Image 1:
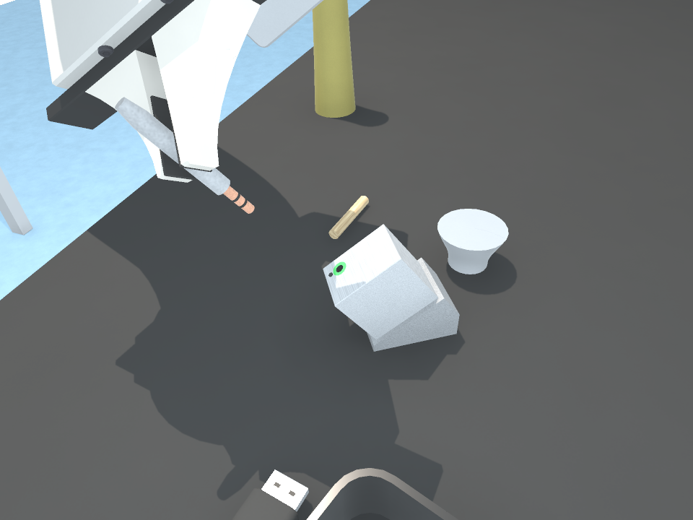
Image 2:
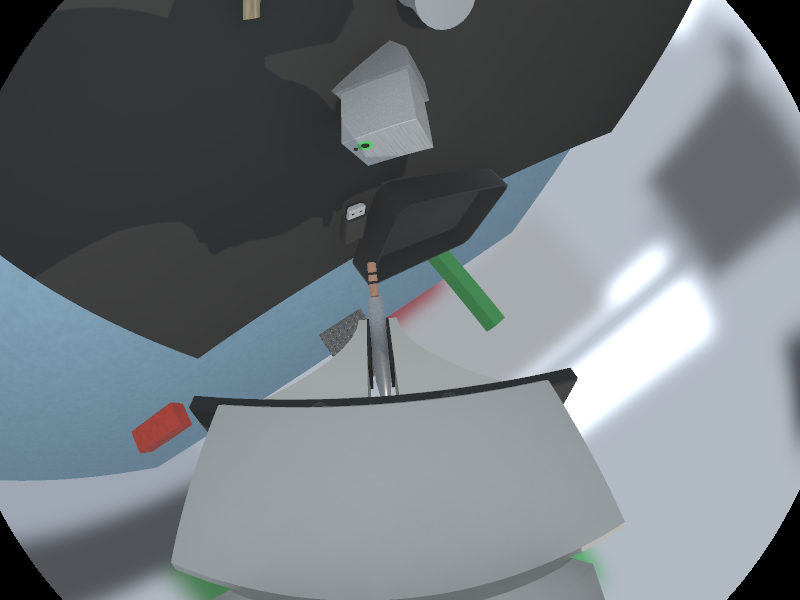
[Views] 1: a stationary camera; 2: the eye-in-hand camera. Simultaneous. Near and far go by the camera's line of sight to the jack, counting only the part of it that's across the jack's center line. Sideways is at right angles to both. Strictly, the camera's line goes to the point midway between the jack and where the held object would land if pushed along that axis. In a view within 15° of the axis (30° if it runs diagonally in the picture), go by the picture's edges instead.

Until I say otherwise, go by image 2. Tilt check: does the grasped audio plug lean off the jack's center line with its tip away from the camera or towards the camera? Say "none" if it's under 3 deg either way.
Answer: none
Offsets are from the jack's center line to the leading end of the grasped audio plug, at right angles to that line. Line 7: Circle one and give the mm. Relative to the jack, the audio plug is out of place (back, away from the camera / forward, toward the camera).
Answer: Back, away from the camera, 6.5 mm
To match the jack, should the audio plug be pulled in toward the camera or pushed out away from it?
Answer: Pulled in
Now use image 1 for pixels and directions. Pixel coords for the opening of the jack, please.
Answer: [339, 268]
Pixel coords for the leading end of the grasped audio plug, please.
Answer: [251, 210]
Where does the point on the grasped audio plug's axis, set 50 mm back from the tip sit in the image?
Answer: [134, 114]
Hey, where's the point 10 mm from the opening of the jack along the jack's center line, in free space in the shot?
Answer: [325, 256]
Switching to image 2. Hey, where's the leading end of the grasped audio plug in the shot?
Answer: [371, 262]
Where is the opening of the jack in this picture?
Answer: [365, 145]
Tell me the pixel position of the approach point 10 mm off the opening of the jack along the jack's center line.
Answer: [366, 164]
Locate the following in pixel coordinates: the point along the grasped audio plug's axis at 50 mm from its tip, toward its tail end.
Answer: [384, 384]
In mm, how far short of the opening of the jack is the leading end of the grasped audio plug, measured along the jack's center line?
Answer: 50.8 mm
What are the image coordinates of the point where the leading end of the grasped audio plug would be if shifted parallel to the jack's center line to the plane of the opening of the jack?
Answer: [363, 153]
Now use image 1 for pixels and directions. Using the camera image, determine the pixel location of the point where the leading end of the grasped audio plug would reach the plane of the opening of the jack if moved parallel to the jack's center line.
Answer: [335, 282]
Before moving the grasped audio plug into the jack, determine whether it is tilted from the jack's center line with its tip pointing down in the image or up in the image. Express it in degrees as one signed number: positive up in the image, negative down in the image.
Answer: 1
